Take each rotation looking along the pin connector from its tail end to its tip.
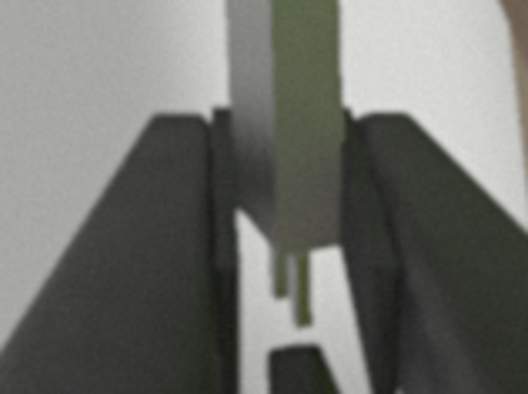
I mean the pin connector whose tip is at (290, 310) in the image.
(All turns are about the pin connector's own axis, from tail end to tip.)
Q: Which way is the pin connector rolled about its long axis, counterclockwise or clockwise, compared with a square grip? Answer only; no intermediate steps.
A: Counterclockwise
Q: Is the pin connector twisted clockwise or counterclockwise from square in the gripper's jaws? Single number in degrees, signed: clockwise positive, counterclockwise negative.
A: -18
